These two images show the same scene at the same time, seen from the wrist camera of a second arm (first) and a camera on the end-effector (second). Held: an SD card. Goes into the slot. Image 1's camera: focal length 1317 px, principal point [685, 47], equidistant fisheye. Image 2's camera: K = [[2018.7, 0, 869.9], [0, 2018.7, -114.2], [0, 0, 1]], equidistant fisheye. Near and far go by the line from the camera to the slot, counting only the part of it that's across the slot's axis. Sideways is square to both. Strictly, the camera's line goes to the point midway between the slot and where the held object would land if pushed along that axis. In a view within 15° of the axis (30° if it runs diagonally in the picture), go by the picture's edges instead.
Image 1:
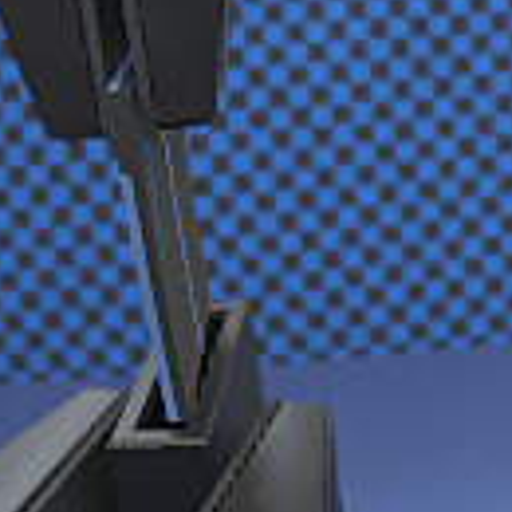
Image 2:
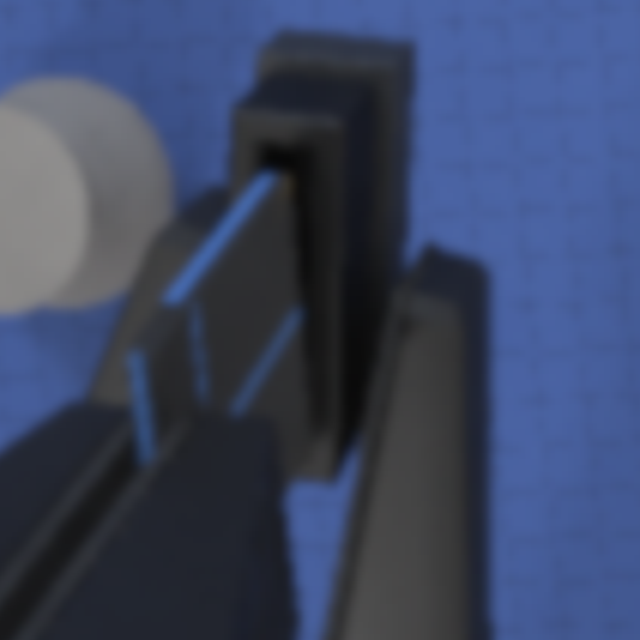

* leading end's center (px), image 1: [191, 356]
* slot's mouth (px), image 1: [185, 364]
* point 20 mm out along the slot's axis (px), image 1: [160, 173]
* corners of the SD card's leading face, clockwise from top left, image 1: [192, 299], [211, 297], [191, 422], [169, 423]
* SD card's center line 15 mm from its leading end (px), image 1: [166, 218]
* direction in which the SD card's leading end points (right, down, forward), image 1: [0.01, 0.95, 0.31]
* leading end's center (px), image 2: [287, 315]
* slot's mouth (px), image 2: [280, 304]
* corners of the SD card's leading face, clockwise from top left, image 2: [264, 173], [289, 174], [312, 448], [287, 447]
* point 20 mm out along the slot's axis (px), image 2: [214, 397]
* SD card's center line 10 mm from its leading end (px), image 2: [253, 369]
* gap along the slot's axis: 1.1 mm
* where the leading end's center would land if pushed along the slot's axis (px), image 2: [291, 310]
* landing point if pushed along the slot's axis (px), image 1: [193, 366]
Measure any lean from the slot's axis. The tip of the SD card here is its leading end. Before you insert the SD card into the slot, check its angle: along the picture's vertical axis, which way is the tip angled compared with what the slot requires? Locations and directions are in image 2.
Up
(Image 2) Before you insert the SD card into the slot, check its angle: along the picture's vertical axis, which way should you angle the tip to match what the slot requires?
Down
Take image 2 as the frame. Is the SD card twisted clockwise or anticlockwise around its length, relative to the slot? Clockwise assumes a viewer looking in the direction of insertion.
anticlockwise
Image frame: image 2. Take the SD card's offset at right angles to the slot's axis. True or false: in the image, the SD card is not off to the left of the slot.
True
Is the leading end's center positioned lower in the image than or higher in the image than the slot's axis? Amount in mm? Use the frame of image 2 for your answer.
0.5 mm lower
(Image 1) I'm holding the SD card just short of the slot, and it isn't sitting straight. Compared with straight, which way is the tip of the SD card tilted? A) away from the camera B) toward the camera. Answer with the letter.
A
